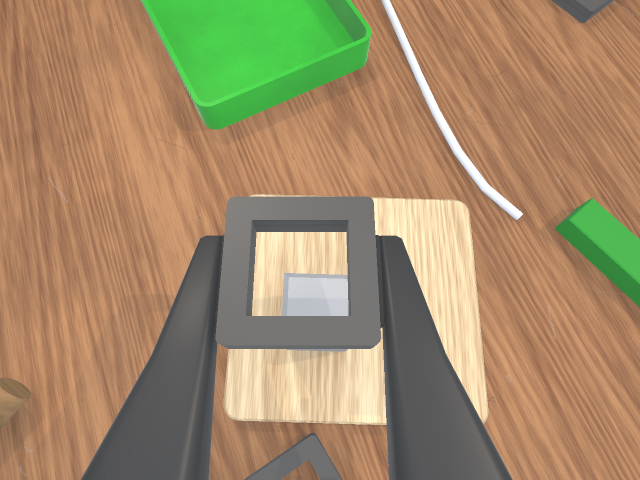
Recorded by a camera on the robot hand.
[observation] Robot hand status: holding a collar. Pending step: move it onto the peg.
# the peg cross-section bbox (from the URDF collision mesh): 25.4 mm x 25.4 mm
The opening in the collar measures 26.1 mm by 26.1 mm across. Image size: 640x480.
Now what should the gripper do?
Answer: Tilt the collar's back end 2.3 degrees toward the bottom of the picture, pivoting on its leading end. Move the collar 4.9 mm right and 3.7 mm toward the bottom of the picture. Then guide it straight on.
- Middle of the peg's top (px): (317, 307)
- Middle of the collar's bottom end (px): (300, 275)
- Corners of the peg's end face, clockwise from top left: (288, 277), (347, 278), (347, 339), (285, 337)
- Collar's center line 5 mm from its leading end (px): (299, 269)
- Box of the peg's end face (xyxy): [285, 277, 347, 339]
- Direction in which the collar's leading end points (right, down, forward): [0.01, 0.34, 0.94]
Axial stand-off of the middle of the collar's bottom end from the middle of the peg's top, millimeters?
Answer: Unclear from nearly end-on: probably 24 to 39 mm. A side view would settle it.
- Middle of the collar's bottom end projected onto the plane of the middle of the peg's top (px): (303, 297)
